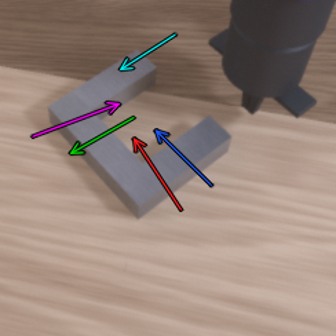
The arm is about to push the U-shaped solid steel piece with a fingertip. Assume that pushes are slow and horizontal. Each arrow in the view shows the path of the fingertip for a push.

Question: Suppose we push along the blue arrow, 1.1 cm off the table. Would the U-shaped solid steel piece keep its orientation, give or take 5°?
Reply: No.
